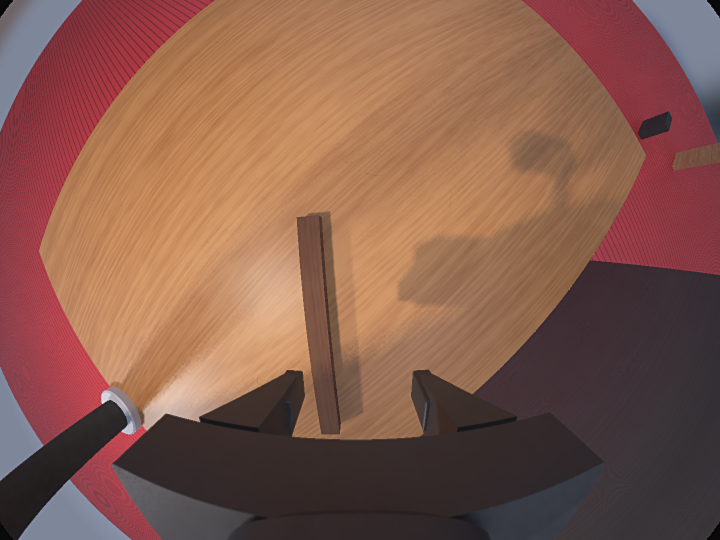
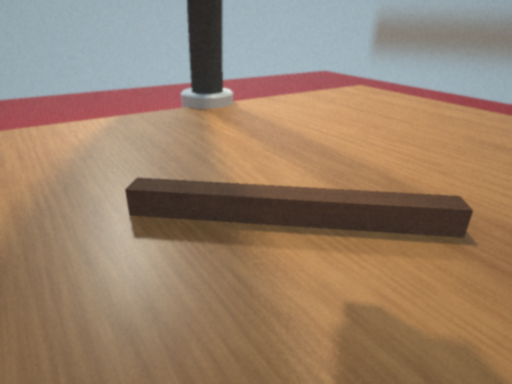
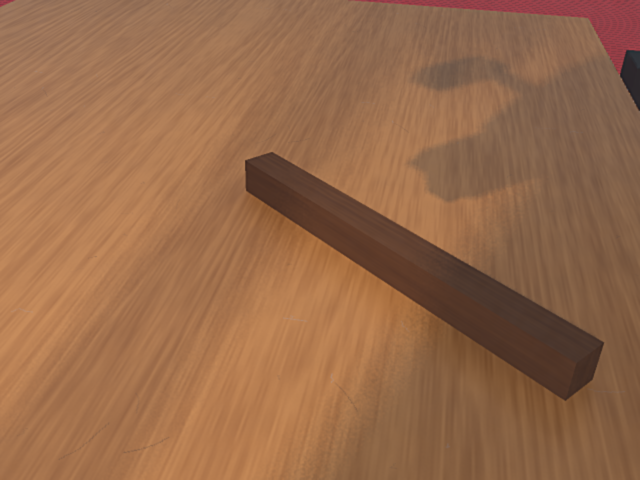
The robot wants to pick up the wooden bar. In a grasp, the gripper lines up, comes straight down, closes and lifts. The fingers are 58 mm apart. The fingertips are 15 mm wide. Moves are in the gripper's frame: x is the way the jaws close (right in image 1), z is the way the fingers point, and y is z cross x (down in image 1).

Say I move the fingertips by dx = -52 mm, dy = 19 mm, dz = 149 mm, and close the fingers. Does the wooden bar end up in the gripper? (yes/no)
yes

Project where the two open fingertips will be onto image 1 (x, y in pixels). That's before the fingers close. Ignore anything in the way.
(284, 331) and (336, 333)

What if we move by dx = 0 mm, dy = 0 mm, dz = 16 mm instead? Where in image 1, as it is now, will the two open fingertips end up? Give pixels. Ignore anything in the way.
(309, 371) and (406, 371)

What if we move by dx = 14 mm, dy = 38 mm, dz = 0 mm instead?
(332, 438) and (429, 435)

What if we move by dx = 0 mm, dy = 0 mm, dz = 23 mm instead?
(310, 367) and (405, 366)

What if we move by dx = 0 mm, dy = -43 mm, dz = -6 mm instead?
(296, 310) and (418, 309)

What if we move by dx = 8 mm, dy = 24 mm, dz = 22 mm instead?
(325, 400) and (415, 398)

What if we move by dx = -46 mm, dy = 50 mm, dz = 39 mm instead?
(260, 411) and (335, 417)

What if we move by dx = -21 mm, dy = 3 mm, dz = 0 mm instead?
(268, 386) and (373, 390)

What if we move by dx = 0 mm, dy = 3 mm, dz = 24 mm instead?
(311, 369) and (404, 369)
